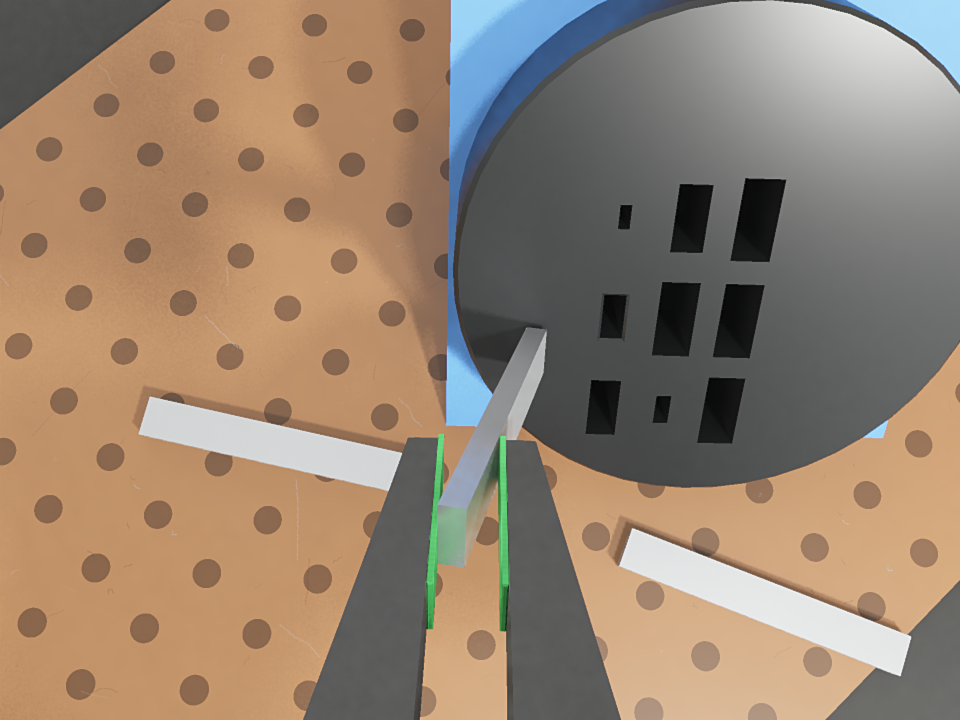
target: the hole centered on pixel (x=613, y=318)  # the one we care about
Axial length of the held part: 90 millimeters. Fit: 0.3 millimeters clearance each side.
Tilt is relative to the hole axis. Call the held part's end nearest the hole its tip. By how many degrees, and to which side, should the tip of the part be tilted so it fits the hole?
10.3° to the left
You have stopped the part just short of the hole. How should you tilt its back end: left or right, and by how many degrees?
Right, 10.3°
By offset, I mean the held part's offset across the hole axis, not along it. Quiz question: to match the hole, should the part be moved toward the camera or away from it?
Toward it
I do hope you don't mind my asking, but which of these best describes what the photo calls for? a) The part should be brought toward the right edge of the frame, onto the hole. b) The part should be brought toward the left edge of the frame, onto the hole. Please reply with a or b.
a
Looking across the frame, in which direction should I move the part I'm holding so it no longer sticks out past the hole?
To the right.
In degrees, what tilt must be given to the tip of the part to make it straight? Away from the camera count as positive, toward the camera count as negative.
-10.4°
